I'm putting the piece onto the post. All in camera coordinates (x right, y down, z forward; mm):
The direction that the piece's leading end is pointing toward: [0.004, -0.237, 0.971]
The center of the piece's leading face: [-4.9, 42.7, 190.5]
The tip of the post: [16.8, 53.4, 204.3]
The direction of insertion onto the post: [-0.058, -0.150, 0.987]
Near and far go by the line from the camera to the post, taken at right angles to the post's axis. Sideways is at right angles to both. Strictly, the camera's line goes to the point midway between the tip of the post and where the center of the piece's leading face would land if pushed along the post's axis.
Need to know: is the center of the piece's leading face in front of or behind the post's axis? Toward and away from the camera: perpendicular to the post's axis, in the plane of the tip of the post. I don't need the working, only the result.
In front
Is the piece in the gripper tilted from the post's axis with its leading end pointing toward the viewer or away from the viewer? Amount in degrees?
Toward, 4.2 degrees
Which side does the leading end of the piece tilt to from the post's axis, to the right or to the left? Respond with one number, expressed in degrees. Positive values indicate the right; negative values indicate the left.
4.5
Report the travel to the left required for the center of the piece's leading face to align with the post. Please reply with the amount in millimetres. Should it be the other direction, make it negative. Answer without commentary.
-19.1
